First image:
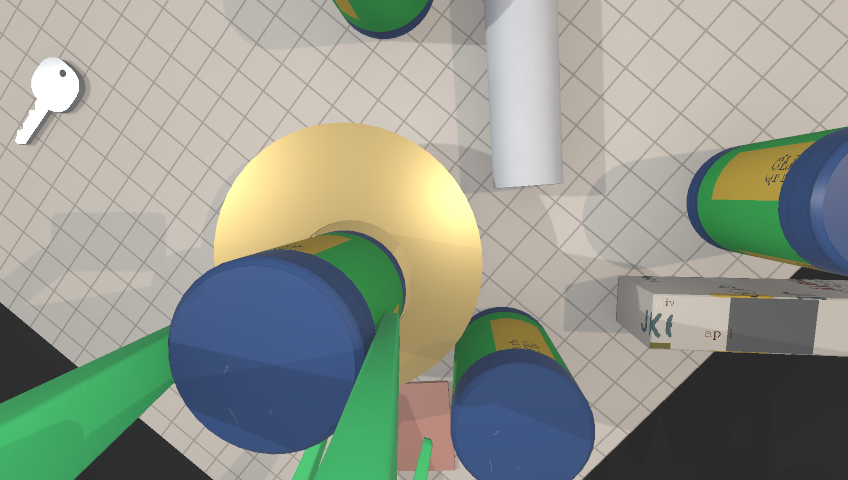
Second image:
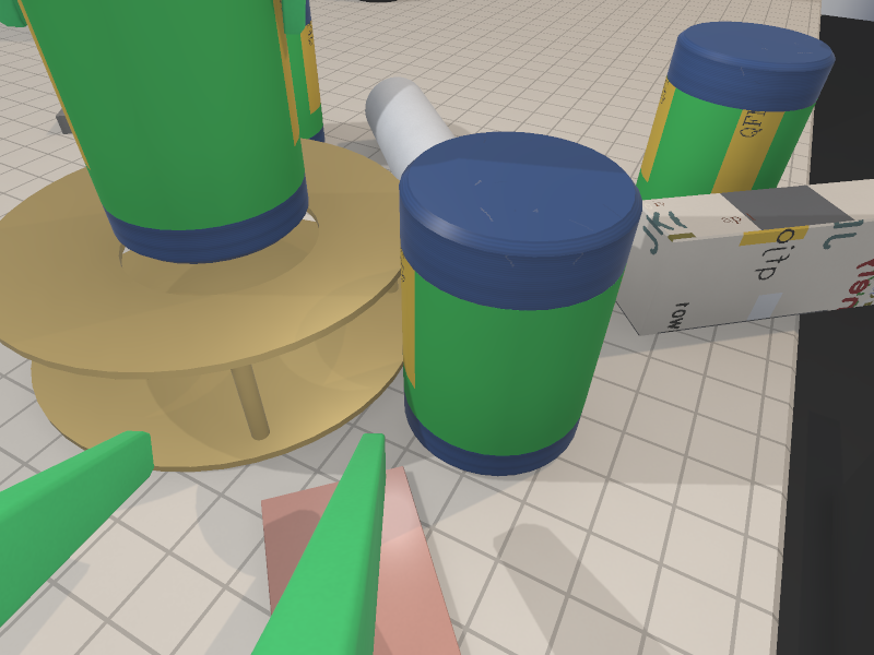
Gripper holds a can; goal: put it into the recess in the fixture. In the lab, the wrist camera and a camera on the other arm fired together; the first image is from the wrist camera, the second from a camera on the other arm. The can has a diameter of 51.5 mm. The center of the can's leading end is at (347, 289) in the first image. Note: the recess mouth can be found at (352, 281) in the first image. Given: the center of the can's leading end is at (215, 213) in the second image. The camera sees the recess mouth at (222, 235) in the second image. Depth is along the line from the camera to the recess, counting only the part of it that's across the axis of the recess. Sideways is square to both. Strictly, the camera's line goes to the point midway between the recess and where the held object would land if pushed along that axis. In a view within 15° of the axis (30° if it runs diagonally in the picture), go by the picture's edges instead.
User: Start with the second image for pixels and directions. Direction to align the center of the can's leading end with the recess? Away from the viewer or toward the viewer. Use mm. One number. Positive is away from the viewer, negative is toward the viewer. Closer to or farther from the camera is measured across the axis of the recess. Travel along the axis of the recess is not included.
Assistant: 1.6
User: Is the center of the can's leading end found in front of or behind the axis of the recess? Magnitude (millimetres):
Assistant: 1.6 mm in front
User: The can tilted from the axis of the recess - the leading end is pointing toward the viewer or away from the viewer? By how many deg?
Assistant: 0.0°
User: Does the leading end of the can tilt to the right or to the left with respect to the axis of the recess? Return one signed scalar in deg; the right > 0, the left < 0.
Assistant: -0.2
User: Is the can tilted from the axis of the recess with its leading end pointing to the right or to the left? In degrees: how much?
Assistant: 0.2° left
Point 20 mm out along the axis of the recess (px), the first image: (338, 292)
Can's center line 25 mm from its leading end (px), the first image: (327, 305)
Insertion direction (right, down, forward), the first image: [0.10, -0.11, 0.99]
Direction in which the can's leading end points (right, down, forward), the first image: [0.10, -0.11, 0.99]
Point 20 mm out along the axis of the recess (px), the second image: (205, 172)
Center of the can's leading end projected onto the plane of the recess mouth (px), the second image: (222, 238)
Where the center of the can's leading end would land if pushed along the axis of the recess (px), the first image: (352, 285)
